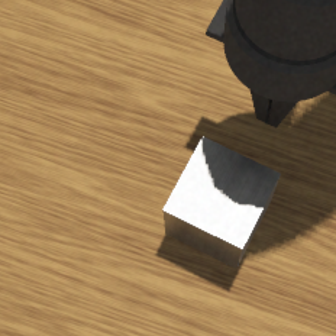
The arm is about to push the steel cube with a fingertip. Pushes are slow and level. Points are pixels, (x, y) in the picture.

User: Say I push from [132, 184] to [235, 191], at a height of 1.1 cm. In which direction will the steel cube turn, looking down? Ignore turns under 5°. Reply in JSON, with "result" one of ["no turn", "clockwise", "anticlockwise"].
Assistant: {"result": "clockwise"}
